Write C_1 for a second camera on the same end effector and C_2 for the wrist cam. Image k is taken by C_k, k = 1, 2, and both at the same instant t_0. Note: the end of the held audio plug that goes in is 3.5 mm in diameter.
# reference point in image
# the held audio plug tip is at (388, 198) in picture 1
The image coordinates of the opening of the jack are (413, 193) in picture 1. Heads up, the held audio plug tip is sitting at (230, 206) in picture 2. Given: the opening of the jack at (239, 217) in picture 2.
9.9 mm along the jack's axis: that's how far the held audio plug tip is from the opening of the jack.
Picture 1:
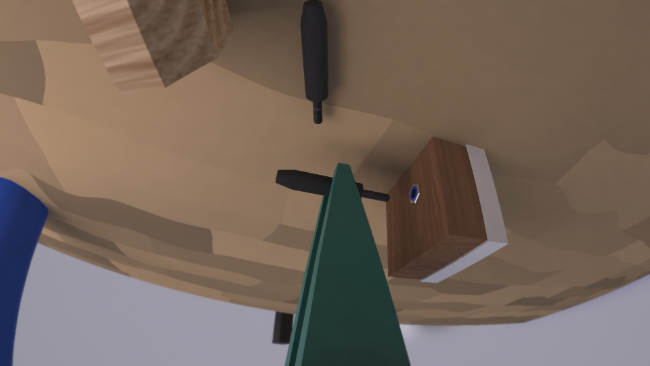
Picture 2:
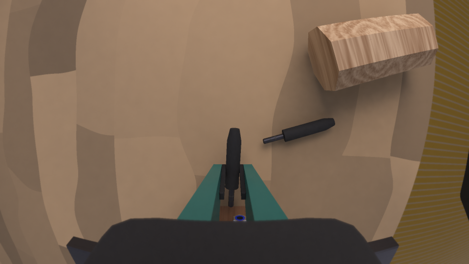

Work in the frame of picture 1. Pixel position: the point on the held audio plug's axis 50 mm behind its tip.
(277, 176)
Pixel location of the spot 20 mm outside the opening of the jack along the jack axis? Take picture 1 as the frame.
(372, 184)
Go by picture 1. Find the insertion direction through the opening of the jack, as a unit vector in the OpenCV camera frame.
[0.97, 0.19, 0.17]
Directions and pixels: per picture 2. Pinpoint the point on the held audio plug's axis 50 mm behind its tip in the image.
(234, 129)
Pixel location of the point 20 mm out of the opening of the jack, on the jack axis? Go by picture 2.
(240, 191)
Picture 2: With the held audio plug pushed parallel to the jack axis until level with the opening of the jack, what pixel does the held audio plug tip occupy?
(230, 218)
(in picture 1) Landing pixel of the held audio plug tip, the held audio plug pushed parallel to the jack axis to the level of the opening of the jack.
(407, 202)
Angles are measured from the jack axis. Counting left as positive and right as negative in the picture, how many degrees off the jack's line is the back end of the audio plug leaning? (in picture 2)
-3°
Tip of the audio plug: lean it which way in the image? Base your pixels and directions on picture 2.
Right
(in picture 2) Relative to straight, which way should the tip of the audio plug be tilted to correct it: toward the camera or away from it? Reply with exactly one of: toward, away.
toward
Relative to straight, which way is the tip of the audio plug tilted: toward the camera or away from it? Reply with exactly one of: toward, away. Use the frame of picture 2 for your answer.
away
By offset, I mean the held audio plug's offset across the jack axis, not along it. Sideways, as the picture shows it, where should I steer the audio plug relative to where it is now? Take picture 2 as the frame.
Further right
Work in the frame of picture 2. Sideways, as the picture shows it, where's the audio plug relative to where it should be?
Too far left
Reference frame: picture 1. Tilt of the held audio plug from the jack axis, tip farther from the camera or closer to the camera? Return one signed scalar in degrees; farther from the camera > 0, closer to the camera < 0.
+3
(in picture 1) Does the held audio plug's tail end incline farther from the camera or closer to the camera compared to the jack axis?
Closer
